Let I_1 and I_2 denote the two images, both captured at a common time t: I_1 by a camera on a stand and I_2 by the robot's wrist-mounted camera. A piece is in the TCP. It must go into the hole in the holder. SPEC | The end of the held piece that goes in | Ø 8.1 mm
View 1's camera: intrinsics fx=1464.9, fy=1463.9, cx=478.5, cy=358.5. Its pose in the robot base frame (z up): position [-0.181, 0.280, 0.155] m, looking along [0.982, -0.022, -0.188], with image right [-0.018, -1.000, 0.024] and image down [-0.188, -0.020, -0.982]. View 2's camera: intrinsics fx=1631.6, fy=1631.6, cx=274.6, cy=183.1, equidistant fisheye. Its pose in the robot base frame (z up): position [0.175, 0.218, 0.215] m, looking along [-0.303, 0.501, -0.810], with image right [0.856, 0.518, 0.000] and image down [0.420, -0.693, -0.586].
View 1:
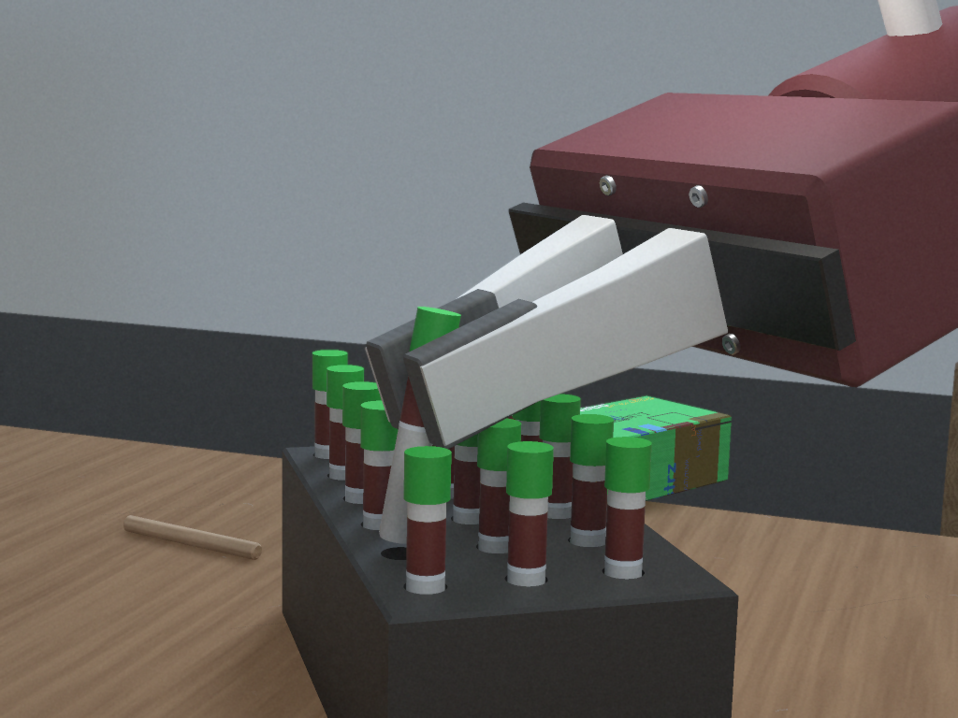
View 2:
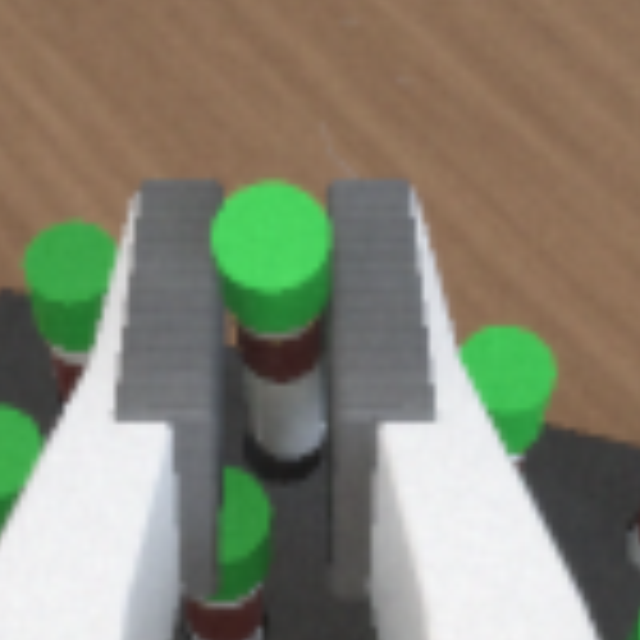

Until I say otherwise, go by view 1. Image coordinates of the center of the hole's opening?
(401, 553)
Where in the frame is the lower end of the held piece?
(396, 538)
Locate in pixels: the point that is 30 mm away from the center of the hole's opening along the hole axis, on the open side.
(403, 423)
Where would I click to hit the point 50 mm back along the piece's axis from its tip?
(437, 319)
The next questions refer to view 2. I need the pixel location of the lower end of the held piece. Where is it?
(288, 425)
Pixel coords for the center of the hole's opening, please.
(283, 448)
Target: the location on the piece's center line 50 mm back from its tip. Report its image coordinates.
(271, 245)
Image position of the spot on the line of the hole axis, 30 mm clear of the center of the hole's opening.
(284, 309)
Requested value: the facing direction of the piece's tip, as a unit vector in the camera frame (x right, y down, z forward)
[0.04, 0.44, 0.90]
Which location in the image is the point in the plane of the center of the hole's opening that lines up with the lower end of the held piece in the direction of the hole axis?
(288, 439)
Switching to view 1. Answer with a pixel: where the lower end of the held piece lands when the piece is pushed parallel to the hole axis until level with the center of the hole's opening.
(395, 553)
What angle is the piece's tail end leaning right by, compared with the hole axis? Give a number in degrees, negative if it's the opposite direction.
10
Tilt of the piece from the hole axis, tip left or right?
left
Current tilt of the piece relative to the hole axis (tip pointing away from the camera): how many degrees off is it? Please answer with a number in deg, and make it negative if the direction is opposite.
-3
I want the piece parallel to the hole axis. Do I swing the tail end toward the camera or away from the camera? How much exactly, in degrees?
toward, 3°
